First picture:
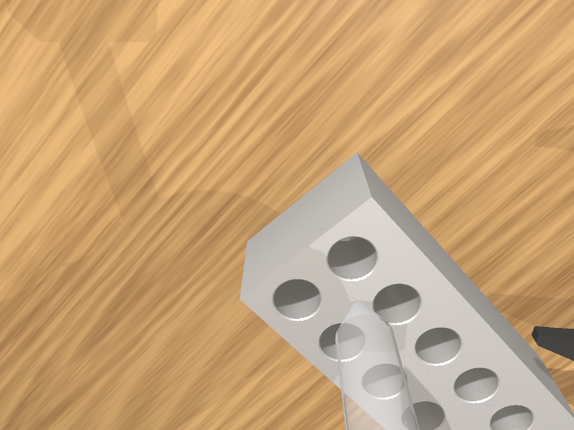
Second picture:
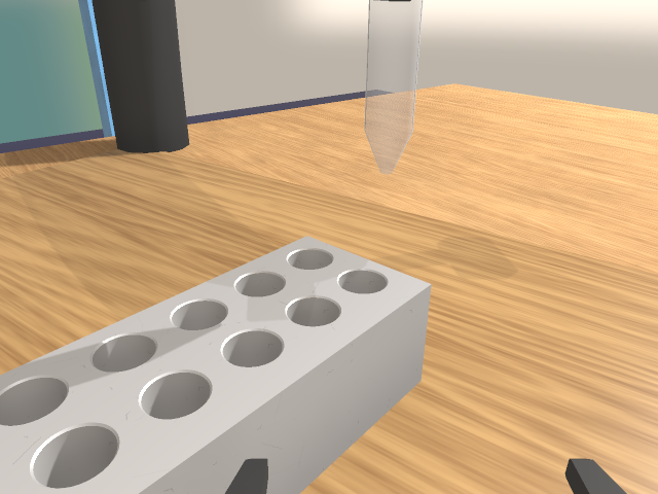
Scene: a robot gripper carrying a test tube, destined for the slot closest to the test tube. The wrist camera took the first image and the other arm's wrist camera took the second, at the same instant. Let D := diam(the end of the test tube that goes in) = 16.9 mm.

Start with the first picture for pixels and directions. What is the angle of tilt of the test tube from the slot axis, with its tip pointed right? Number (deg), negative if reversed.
0.0
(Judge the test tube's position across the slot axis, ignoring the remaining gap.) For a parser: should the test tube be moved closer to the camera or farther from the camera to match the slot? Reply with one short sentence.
It should be moved farther from the camera.
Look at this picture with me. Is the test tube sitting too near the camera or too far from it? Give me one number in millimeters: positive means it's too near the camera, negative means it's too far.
+8.3 mm
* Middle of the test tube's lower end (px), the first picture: (358, 307)
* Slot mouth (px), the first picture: (352, 259)
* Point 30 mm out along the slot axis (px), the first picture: (361, 304)
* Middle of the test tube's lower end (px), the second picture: (386, 172)
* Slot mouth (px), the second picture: (362, 280)
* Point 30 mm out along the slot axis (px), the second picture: (365, 209)
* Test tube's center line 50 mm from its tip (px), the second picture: (394, 22)
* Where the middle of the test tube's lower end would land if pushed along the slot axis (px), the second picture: (380, 275)
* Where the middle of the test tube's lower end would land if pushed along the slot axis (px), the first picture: (345, 241)
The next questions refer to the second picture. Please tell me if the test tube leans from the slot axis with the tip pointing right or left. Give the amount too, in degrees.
0.0°
